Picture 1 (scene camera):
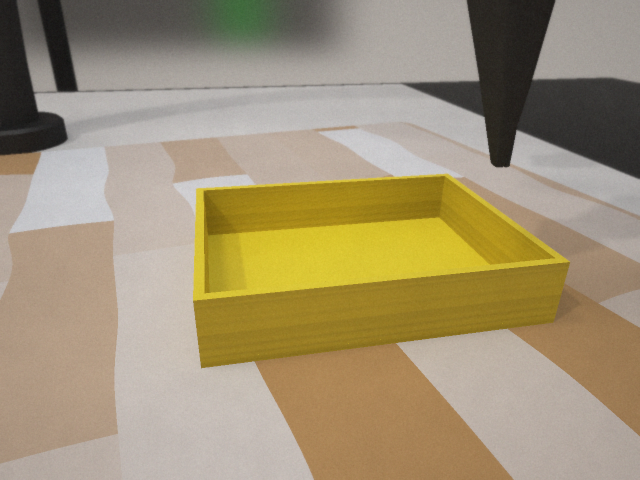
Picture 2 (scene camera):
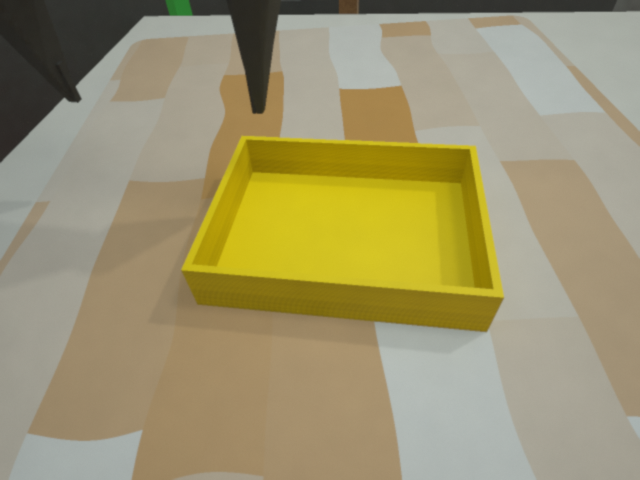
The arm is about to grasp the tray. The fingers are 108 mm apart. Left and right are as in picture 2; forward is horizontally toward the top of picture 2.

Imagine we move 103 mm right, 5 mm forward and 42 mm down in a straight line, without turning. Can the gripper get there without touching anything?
No.
